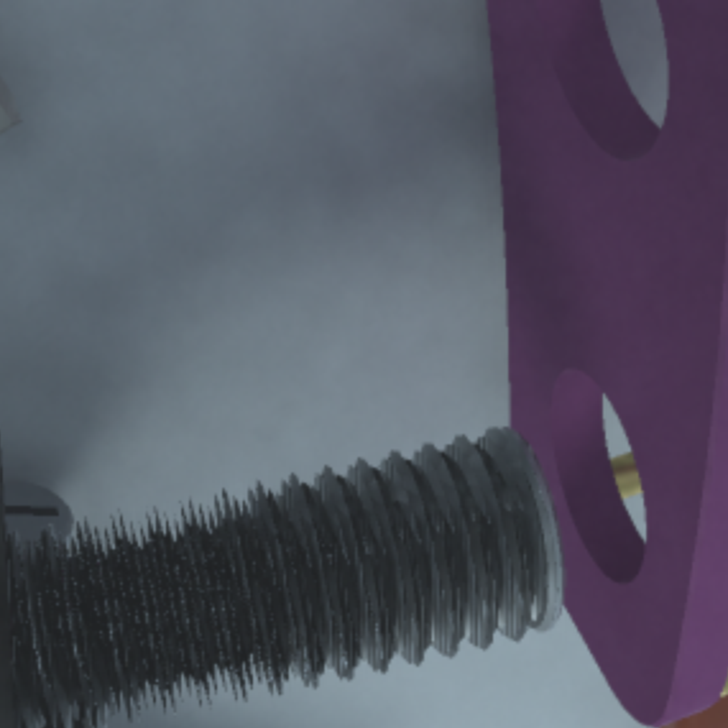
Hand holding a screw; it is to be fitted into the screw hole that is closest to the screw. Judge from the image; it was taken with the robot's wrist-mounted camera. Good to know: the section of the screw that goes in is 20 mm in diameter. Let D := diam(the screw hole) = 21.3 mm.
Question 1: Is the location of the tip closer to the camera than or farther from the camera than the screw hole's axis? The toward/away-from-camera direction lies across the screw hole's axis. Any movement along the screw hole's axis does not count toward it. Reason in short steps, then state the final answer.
Tip at [530, 528], screw hole at [595, 476]
Gap along the axis ≈ 8.7 mm
Pushed straight in, it lands at [613, 500]
Its miss has a component of 10.1 px closer to the camera
Scale that way ≈ 3.69 px/mm
Offset = 10.1 / 3.69 = 2.7 mm
=> closer

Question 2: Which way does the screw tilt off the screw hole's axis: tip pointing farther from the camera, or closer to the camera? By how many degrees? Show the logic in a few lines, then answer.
If it were straight, the screw would be seen about 73° from end-on
It's seen about 74° from end-on
Its back end leans 74 - 73 = 1° farther from the camera, so its tip points closer to the camera
=> 1° closer

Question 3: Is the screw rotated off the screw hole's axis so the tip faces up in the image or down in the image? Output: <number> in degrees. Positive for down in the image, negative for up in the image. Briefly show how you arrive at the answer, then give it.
Tip at [530, 528]
30 mm back along its center line: [214, 599]
If it were straight, that would be at [219, 618]
The difference has a component of 19.5 px up in the image
At about 11.05 px/mm, that's 19.5 / 11.05 = 1.8 mm
Its back end leans asin(1.8 / 30) = 3° that way, so its tip points down in the image
=> 3
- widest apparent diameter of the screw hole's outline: 222 px
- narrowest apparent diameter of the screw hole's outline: 77 px
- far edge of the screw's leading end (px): [506, 534]
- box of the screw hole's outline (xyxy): [551, 368, 645, 583]
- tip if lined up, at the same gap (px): [514, 502]
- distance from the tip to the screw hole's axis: 3.8 mm
